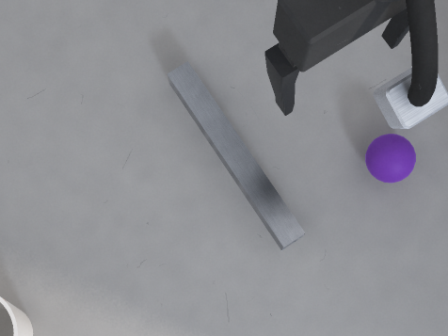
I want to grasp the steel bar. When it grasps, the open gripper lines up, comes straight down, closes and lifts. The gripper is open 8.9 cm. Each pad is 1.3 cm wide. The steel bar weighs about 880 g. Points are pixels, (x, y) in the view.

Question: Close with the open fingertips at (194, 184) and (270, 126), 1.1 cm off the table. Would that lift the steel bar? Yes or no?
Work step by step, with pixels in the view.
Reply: Way in: clear.
The fingers overlap it by 1.4 cm from their tips.
Width at the pads: 2.3 cm
Once gripped, the pads press on it about 5° from head-on.
Weight: about 880 g
Center of mass: (234, 155), 0.1 cm horizontally from the middle of where it's gripped
The pads can hold that.
Answer: Yes
